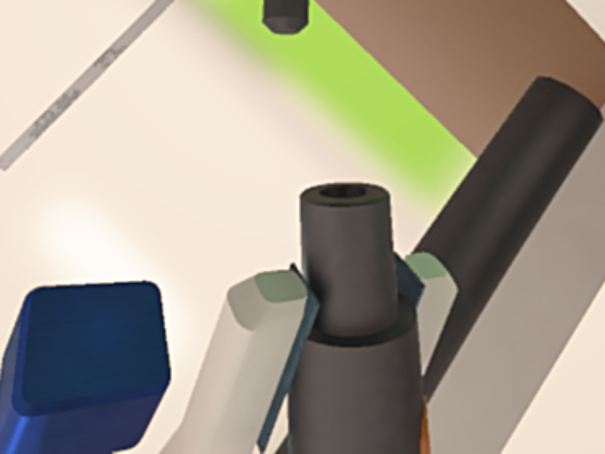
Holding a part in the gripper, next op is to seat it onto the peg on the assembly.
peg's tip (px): (285, 31)
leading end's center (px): (344, 191)
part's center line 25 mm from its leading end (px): (356, 438)
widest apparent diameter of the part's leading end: 91 px
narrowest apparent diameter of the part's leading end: 23 px
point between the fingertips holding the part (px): (360, 274)
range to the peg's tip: 6.0 cm
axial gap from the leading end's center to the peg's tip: 17.7 mm
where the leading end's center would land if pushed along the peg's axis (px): (344, 44)
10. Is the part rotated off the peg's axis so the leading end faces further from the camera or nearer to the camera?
nearer
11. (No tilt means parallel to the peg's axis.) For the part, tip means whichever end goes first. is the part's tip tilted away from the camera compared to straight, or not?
no
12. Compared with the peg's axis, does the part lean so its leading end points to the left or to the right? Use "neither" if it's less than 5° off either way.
neither
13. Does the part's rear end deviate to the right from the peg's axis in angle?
yes
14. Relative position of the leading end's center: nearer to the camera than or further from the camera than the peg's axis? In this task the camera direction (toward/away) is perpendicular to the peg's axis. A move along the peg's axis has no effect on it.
further
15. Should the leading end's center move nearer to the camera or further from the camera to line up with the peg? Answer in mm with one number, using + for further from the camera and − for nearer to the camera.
-6.4
